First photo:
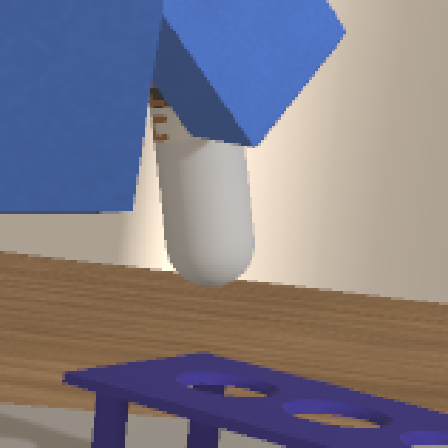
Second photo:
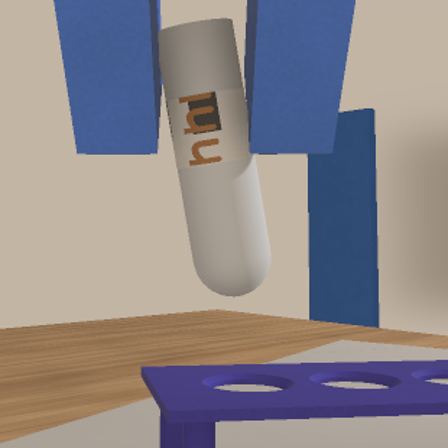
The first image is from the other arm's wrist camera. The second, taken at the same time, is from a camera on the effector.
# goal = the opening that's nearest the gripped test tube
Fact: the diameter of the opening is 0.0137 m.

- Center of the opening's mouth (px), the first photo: (227, 384)
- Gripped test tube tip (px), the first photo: (214, 285)
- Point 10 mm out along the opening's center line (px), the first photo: (234, 320)
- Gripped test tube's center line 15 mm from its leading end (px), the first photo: (204, 187)
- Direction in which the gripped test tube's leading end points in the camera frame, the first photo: [0.13, 0.99, 0.08]
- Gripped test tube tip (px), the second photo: (238, 294)
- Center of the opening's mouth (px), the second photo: (248, 382)
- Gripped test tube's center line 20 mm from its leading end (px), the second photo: (218, 177)
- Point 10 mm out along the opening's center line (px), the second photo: (248, 322)
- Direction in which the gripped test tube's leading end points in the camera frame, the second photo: [0.17, 0.98, 0.04]
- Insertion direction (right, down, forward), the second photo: [0.00, 1.00, -0.09]
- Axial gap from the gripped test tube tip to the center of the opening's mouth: 15.0 mm
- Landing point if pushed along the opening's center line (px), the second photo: (238, 385)
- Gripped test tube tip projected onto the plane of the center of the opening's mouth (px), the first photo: (204, 382)
